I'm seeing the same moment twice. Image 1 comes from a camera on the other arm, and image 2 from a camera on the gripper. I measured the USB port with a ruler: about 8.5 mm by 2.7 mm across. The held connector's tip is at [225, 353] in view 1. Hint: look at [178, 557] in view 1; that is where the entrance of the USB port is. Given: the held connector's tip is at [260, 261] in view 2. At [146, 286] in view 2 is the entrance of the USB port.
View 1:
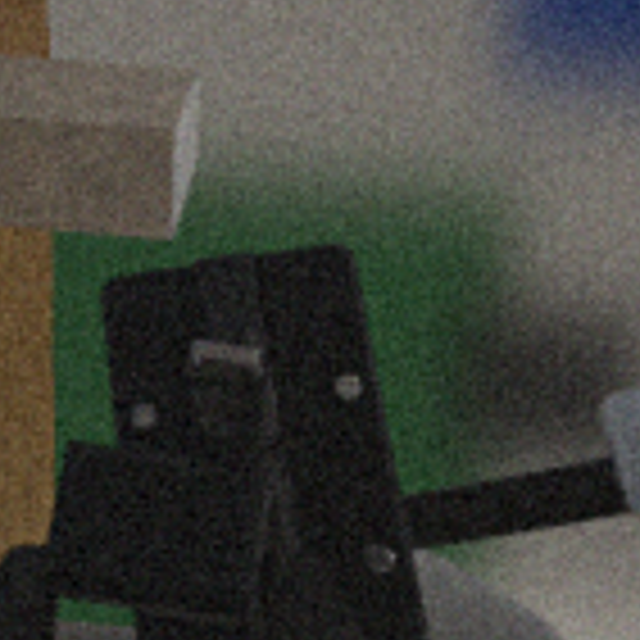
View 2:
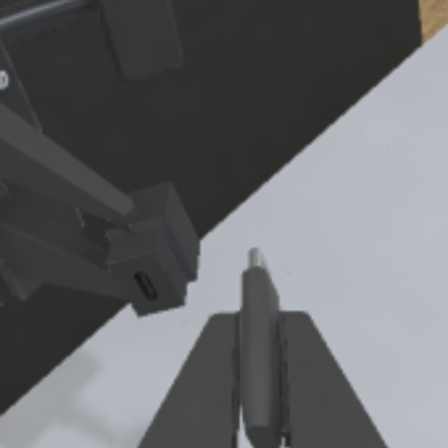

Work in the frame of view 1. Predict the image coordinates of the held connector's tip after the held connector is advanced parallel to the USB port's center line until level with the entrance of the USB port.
[224, 346]
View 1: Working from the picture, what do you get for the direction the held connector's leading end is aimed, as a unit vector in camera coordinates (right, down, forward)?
[-0.09, -0.35, -0.93]
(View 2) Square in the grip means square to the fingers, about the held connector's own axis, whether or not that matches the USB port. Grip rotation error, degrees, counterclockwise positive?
+19°
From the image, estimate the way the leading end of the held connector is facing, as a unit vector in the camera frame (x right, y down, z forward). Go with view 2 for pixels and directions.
[-0.06, -0.55, 0.83]
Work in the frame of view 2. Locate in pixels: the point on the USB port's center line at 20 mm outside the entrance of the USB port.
[131, 362]
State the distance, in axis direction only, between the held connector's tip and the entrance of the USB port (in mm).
3 mm
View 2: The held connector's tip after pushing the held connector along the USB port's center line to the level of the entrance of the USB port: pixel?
[259, 252]
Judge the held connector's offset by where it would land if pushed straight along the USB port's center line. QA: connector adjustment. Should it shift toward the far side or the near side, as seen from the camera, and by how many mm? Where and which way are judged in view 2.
Far side, 12 mm
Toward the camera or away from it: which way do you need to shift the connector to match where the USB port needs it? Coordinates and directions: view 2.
Away
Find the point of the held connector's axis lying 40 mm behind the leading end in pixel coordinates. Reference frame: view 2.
[263, 439]
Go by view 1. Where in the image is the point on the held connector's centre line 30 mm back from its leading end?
[237, 413]
